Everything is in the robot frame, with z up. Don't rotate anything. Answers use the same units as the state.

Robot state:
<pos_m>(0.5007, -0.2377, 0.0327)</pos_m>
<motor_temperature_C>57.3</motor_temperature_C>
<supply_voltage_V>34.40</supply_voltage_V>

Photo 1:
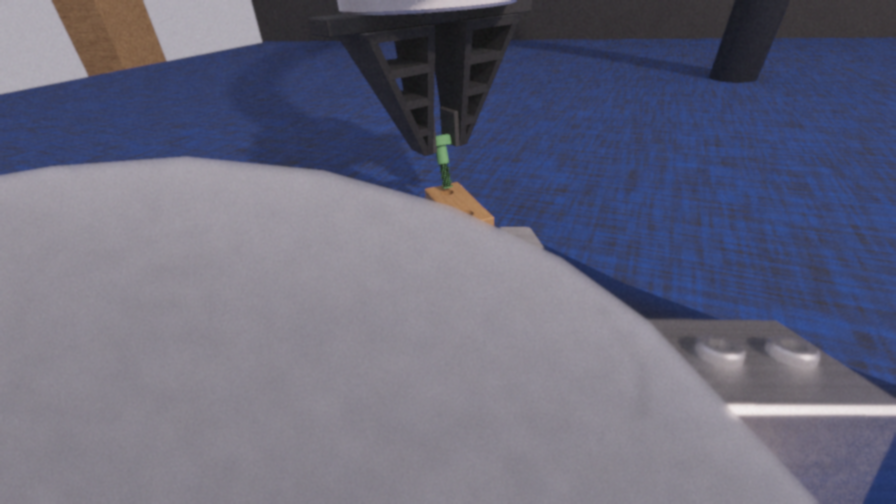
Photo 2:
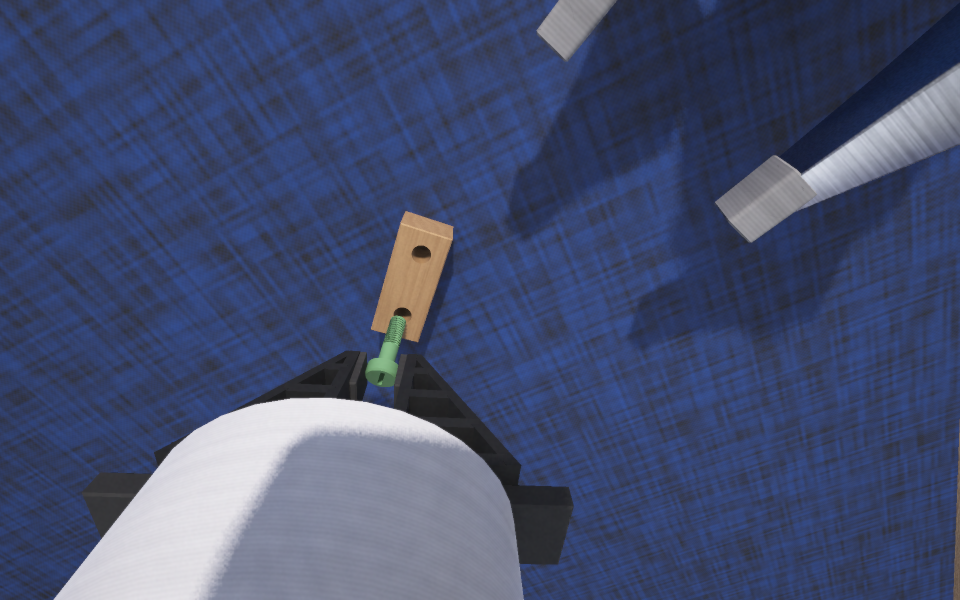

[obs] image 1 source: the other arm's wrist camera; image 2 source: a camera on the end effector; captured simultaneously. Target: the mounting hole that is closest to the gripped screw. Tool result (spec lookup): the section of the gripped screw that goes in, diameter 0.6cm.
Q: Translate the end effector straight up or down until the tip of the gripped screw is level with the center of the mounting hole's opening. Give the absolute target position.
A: (0.5007, -0.2377, 0.0309)
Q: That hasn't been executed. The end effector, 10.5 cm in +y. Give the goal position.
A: (0.5007, -0.1327, 0.0327)
